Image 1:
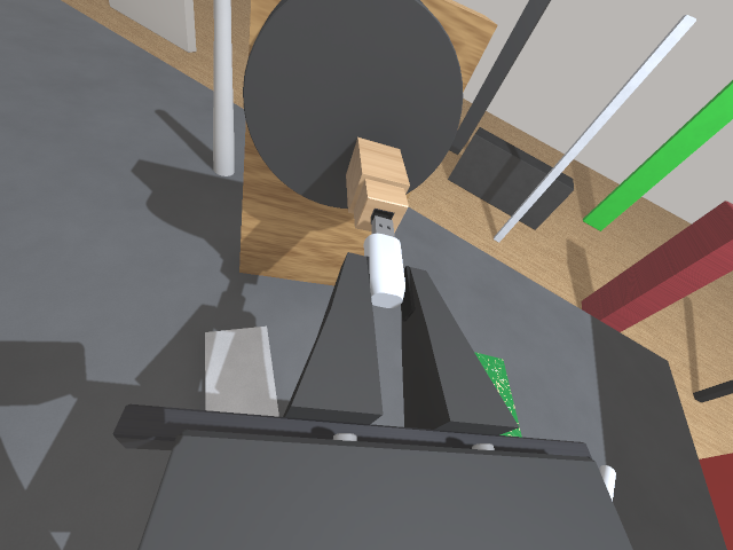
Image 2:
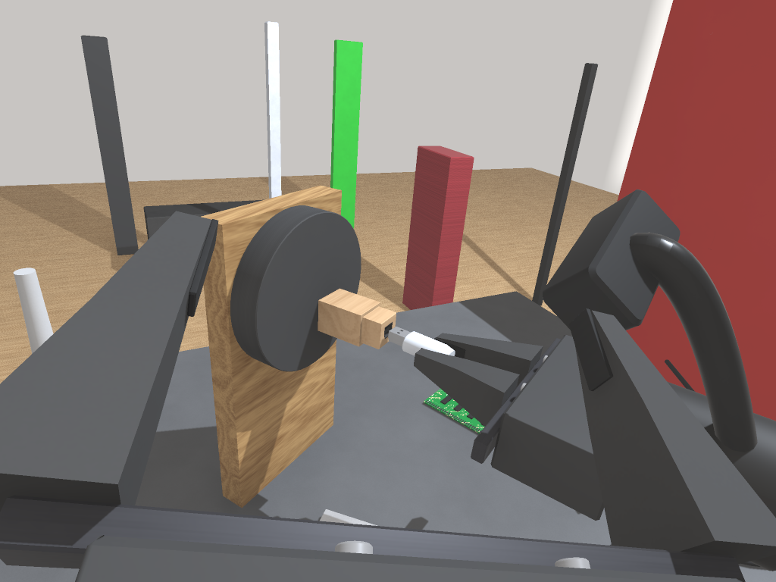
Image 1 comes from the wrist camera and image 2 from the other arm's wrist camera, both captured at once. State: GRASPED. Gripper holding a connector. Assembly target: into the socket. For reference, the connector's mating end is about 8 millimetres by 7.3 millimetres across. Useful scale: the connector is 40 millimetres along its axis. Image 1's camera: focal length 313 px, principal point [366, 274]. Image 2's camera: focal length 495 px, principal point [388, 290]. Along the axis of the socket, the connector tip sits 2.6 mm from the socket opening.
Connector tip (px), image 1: [380, 223]
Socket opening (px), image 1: [381, 218]
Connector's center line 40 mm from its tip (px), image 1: [386, 300]
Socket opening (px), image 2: [388, 330]
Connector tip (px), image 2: [391, 333]
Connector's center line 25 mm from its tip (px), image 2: [427, 348]
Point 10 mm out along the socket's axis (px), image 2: [402, 336]
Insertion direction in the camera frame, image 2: [-0.86, -0.28, 0.44]
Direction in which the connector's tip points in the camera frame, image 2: [-0.82, -0.31, 0.48]
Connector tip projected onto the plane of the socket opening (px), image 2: [387, 332]
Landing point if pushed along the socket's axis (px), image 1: [380, 219]
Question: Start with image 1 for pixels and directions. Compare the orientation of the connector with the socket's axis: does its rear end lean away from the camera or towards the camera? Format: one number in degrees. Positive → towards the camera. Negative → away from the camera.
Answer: +1
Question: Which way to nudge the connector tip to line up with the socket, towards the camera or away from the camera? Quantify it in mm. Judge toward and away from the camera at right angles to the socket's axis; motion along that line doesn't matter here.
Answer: Towards, 0.9 mm
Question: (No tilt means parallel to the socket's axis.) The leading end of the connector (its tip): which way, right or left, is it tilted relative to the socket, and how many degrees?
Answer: Right, 3°
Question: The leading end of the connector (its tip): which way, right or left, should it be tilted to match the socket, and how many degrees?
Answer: Left, 3°
